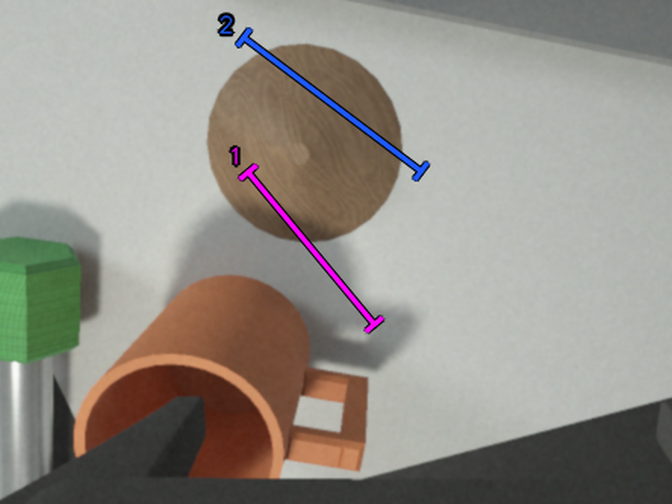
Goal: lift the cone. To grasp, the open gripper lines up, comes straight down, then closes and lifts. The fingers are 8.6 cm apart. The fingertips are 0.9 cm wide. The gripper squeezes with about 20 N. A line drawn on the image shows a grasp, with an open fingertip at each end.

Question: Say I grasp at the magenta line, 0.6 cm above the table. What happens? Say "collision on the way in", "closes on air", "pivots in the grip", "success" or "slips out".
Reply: collision on the way in
